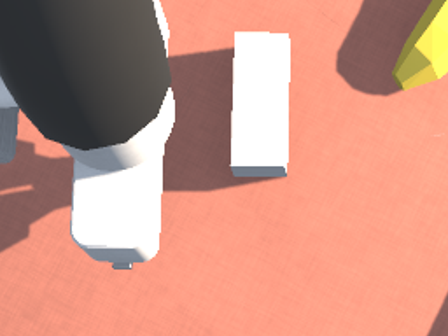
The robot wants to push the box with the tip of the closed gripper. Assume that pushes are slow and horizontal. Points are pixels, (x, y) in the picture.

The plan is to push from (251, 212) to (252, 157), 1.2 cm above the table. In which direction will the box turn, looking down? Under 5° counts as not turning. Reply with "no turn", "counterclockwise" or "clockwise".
no turn
